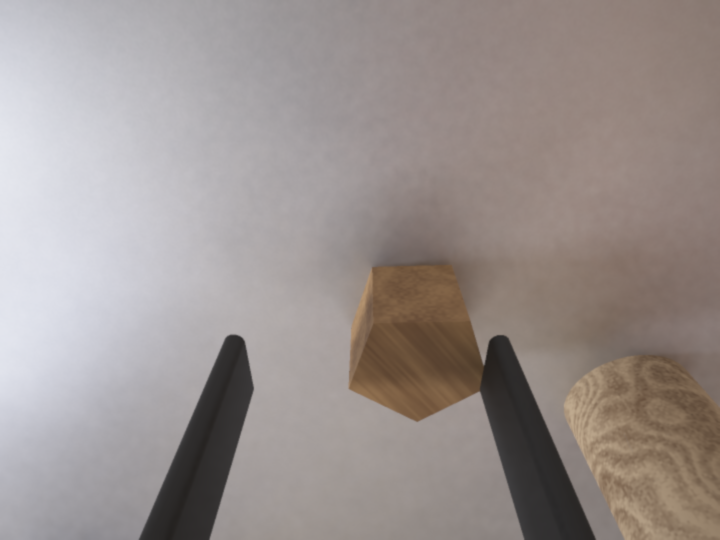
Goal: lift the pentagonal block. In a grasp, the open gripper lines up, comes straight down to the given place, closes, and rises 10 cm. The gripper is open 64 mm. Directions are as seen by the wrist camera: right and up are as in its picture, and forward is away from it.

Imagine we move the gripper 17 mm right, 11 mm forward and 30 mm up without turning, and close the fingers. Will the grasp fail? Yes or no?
No

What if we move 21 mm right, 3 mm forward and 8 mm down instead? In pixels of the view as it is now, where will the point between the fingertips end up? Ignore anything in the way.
(440, 393)

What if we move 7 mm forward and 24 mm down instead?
(366, 441)

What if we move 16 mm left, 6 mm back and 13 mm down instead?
(305, 419)

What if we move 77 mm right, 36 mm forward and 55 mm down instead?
(579, 497)

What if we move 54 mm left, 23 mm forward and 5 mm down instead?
(201, 364)
